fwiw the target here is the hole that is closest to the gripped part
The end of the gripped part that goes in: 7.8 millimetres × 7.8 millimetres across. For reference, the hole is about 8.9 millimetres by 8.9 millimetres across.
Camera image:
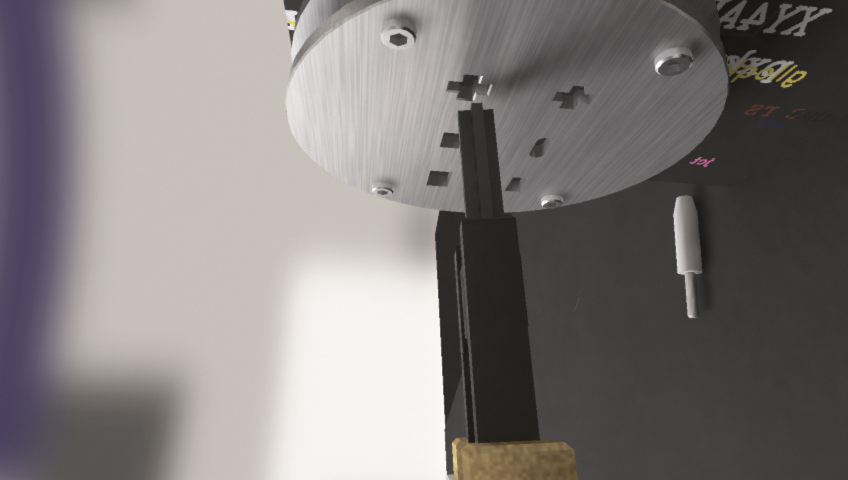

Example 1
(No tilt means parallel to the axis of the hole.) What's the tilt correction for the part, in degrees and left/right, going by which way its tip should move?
4° right

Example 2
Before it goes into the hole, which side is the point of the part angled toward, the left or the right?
It's angled toward the left.

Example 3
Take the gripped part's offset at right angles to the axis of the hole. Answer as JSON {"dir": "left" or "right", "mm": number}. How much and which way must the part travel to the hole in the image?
{"dir": "left", "mm": 1.4}

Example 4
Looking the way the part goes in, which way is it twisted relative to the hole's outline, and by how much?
Counterclockwise, 6°

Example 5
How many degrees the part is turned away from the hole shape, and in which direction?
6° counterclockwise

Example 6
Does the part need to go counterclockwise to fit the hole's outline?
No

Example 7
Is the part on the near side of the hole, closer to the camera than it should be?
No
